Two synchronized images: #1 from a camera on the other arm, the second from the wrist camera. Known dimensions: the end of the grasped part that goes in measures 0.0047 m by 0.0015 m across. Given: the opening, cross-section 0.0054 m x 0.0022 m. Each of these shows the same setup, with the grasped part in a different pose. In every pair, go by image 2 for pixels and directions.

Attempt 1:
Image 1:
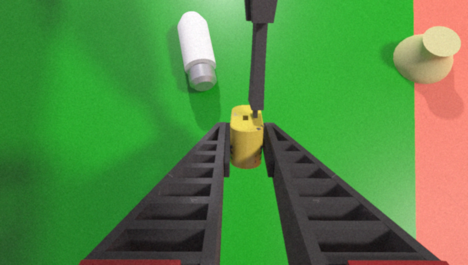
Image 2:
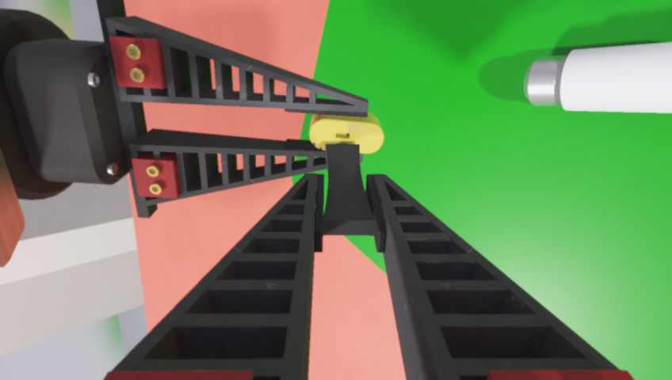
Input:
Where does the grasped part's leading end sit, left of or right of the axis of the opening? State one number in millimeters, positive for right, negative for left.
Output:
-0.6
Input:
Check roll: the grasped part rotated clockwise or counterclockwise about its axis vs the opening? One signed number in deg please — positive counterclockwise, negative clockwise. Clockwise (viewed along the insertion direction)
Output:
+4.6
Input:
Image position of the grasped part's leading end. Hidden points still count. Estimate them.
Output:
(341, 145)

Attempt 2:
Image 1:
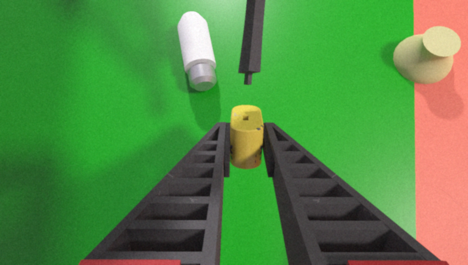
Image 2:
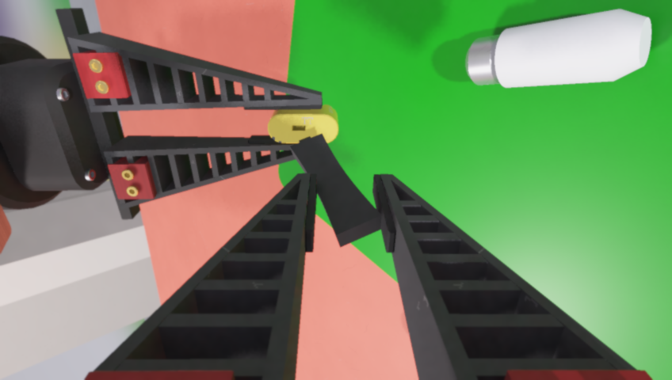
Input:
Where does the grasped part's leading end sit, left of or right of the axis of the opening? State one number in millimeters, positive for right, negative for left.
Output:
+3.2
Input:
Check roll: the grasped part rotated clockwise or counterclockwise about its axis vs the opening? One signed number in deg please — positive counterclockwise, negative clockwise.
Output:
+17.6
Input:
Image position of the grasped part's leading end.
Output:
(304, 139)
